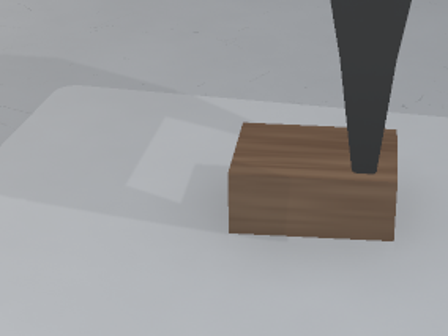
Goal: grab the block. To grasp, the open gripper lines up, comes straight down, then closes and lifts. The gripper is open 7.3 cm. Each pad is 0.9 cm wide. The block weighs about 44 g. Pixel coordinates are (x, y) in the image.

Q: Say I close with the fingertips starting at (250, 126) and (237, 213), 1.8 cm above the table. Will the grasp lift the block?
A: Yes
